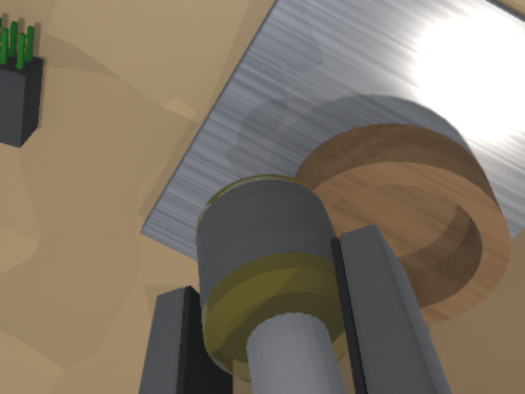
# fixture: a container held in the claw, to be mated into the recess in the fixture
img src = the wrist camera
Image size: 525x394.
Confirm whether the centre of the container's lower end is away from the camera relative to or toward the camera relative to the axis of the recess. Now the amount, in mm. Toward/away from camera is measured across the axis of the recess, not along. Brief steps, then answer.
Leading end at [260, 219], recess at [394, 251]
Gap along the axis ≈ 9.2 mm
Pushed straight in, it lands at [265, 184]
Its miss has a component of 63.9 px toward the camera
Scale that way ≈ 4.22 px/mm
Offset = 63.9 / 4.22 = 15.1 mm
=> Toward, 15.1 mm
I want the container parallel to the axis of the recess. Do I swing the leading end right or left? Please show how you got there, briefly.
Leading end at [260, 219]
20 mm back along its center line: [283, 322]
If it were straight, that would be at [245, 322]
The difference has a component of 37.2 px right
At about 7.38 px/mm, that's 37.2 / 7.38 = 5.0 mm
Its back end leans asin(5.0 / 20) = 14° that way, so its leading end points left
=> Right
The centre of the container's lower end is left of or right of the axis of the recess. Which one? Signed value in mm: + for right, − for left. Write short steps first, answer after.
Leading end at [260, 219], recess at [394, 251]
Gap along the axis ≈ 9.2 mm
Pushed straight in, it lands at [265, 184]
Its miss has a component of 128.1 px left
Scale that way ≈ 5.48 px/mm
Offset = 128.1 / 5.48 = 23.4 mm
=> -23.4
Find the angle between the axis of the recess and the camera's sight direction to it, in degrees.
45°
